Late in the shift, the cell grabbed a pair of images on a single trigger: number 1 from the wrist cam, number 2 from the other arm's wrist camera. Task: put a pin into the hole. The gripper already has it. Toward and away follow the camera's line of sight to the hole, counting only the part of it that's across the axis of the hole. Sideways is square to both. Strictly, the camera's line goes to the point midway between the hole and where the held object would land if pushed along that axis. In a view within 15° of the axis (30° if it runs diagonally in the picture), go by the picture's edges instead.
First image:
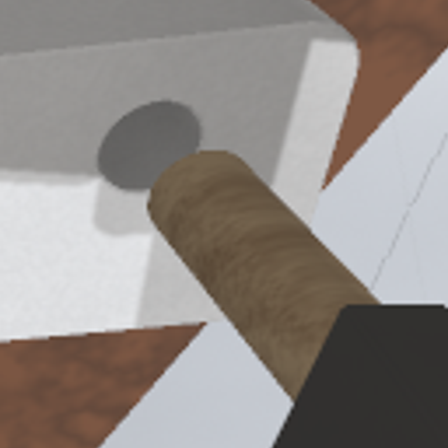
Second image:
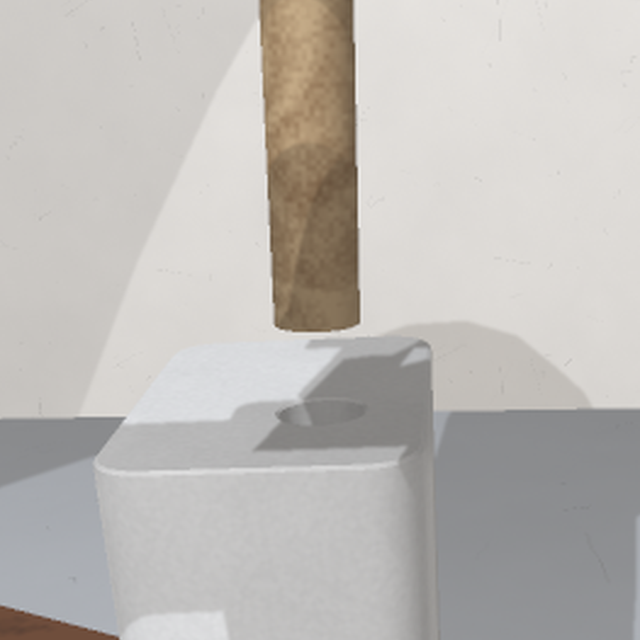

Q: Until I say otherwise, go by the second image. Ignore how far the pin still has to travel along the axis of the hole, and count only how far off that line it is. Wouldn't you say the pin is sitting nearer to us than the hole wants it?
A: Yes
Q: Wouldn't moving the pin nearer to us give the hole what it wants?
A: No
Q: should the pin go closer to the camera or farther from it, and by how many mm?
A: farther from the camera, 1 mm
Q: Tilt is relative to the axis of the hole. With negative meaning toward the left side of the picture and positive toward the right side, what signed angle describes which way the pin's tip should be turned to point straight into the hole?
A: +2°
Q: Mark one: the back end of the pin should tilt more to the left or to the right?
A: left
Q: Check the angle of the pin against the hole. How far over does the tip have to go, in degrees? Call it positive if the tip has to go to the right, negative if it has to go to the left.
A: +2°
